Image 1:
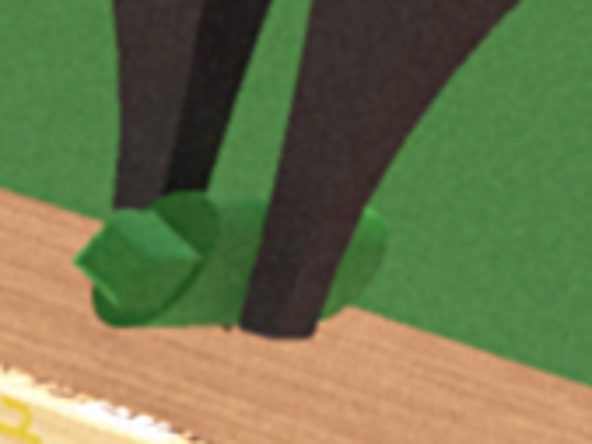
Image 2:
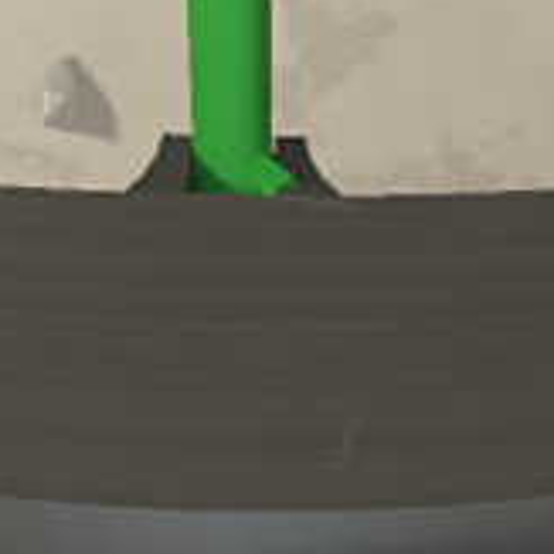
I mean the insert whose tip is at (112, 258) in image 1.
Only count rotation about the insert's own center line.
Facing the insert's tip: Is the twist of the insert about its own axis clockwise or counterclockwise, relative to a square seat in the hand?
clockwise
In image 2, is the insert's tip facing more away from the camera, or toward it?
away
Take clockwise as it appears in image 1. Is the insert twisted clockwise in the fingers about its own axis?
yes
